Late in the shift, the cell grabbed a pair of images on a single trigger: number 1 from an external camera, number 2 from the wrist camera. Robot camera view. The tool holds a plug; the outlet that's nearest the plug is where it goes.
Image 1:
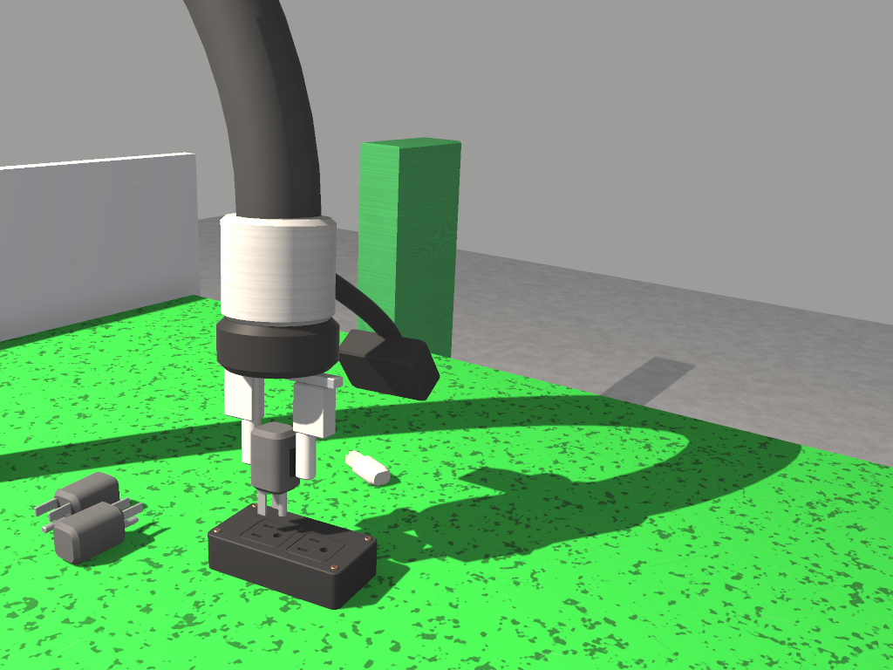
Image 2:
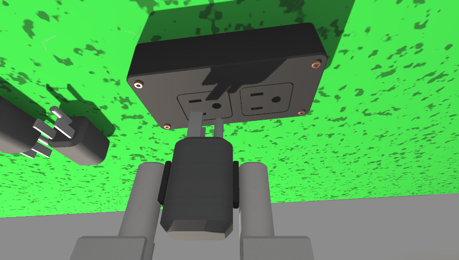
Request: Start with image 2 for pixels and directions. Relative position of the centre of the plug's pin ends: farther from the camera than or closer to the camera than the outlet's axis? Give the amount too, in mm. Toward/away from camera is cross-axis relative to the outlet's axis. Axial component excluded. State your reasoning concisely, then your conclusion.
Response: Image 2: tip at (208, 120), outlet at (206, 107)
Image 1: tip at (275, 513), outlet at (269, 532)
Let g be the gap along the axis, d the offset away from image 2's camera, and s the offset to the right in image 2
s ≈ 1.0 mm
In image 2 it looks 6.9 mm out along the axis: 0.79 g + 0.61 d = 6.9
In image 1 it looks 11.5 mm out along the axis: 0.87 g - 0.32 d - 0.36 s = 11.5
Solving: g = 12.1 mm, d = -4.3 mm
Final answer: Closer, 4.3 mm
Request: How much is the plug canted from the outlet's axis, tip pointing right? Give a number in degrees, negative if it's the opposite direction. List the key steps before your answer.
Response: Tip at (208, 120)
50 mm back along its center line: (199, 220)
If it were straight, that would be at (207, 222)
The difference has a component of 8.3 px left
At about 2.54 px/mm, that's 8.3 / 2.54 = 3.3 mm
Its rear end leans asin(3.3 / 50) = 4° that way, so its tip points right
Final answer: 4
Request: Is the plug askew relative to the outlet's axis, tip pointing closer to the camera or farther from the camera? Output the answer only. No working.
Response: Farther
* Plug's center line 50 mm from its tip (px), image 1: (275, 436)
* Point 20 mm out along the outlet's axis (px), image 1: (269, 503)
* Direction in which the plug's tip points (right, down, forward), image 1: [-0.04, 0.98, 0.19]
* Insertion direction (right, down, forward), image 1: [-0.04, 0.96, 0.29]
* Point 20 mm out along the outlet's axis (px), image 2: (206, 137)
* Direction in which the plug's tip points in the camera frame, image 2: [0.00, -0.80, 0.60]
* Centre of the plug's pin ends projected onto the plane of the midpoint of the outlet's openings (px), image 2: (208, 102)
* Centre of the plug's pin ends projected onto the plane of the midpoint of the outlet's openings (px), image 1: (275, 530)
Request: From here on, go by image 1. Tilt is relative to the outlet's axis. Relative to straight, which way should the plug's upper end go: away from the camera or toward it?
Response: Its upper end should go toward the camera.
